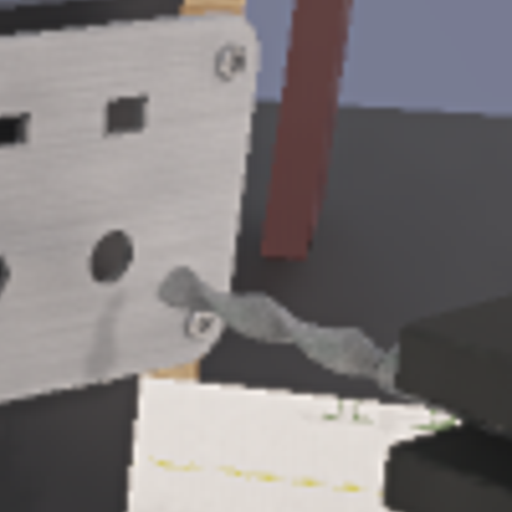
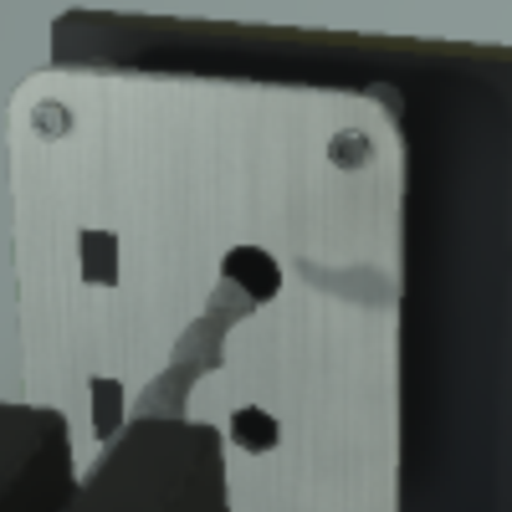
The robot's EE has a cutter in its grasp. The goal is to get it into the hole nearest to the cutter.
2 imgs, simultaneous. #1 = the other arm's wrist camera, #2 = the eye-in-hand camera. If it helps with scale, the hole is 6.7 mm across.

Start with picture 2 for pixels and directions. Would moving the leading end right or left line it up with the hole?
left

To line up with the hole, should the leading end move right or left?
left

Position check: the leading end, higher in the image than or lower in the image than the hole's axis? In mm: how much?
1 mm higher
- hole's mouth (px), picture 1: x=111, y=257
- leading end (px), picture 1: x=169, y=282
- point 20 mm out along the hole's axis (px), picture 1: x=232, y=299
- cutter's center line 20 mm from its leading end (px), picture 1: x=299, y=332
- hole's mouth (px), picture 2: x=250, y=275
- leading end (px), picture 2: x=237, y=295
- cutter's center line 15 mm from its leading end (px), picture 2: x=196, y=358
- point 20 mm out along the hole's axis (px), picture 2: x=192, y=358
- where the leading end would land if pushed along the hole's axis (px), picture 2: x=261, y=262
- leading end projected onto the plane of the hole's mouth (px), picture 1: x=120, y=265

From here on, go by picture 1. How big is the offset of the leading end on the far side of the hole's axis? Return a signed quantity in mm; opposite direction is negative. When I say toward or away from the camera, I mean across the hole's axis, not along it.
+2

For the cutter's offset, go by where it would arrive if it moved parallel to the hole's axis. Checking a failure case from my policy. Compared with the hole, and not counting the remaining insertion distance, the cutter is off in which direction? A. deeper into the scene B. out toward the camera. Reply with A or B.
A
